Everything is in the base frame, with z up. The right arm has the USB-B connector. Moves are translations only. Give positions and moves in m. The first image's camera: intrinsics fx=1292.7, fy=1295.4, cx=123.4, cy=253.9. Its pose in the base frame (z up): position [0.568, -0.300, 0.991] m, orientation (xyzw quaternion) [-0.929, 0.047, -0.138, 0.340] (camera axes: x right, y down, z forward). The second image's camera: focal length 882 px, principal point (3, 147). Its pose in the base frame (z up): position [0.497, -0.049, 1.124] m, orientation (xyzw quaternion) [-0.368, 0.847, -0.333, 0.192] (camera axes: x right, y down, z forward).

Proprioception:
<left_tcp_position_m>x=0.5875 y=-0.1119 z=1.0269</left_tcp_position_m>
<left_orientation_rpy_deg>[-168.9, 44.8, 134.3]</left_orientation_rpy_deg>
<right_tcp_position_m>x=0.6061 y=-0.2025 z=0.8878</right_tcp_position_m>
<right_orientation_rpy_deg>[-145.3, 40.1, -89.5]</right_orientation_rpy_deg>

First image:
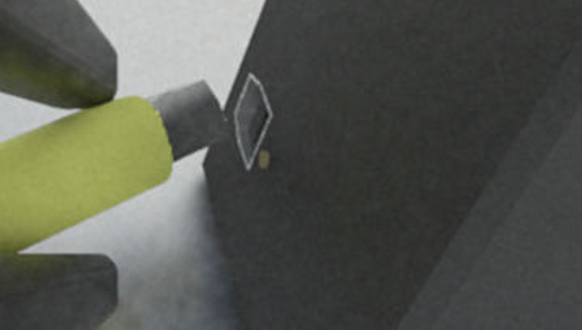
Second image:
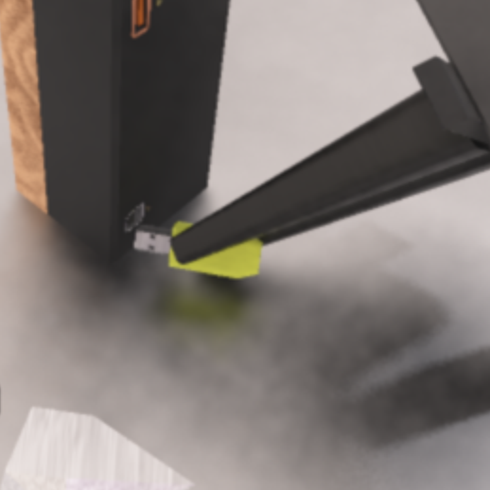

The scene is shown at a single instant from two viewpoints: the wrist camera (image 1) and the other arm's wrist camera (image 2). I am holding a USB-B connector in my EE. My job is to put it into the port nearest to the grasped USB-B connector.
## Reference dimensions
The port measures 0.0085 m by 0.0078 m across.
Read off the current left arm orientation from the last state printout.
[-168.9, 44.8, 134.3]

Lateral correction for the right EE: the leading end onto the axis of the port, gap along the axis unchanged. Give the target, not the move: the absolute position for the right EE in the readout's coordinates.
x=0.6061 y=-0.2061 z=0.8905
